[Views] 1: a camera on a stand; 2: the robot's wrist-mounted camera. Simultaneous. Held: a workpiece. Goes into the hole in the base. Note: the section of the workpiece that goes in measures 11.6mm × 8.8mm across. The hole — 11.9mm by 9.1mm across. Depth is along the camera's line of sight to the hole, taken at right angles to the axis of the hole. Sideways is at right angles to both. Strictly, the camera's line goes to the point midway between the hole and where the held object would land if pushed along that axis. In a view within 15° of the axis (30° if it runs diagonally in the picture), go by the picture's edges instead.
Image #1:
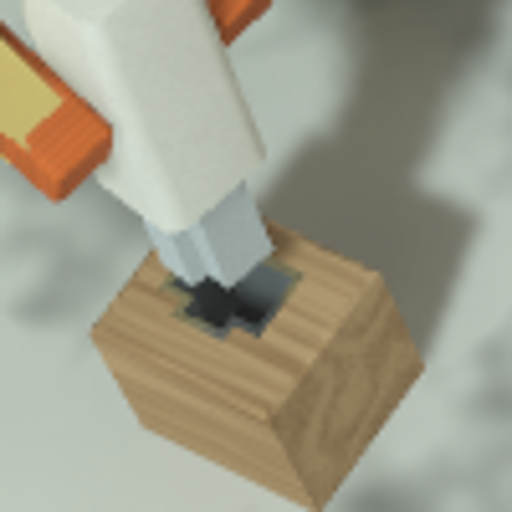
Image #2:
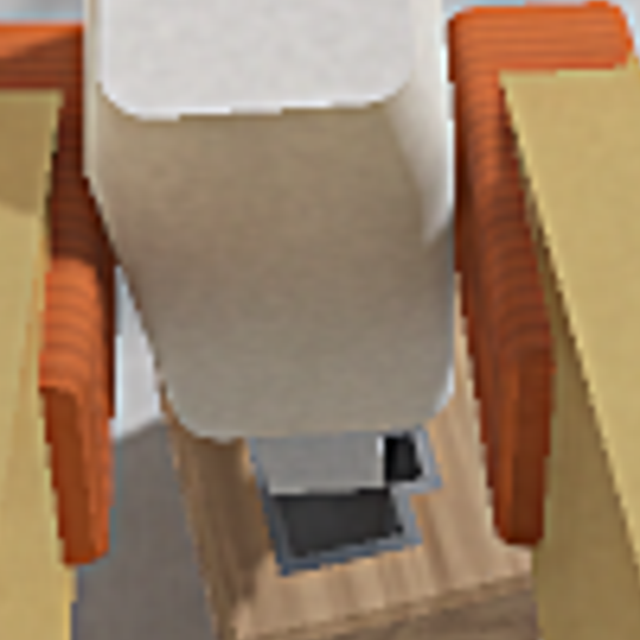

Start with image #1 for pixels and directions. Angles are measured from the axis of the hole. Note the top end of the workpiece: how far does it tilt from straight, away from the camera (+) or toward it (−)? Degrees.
2.9°
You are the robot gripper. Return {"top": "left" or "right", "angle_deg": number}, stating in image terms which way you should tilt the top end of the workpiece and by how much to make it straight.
{"top": "left", "angle_deg": 2.7}
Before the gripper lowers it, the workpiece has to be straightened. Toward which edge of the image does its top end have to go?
Left
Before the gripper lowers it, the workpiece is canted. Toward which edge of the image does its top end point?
Right
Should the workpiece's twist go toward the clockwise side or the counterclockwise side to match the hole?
counterclockwise
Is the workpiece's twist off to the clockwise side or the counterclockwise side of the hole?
clockwise
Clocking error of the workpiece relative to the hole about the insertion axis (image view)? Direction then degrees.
CW 10.9 deg
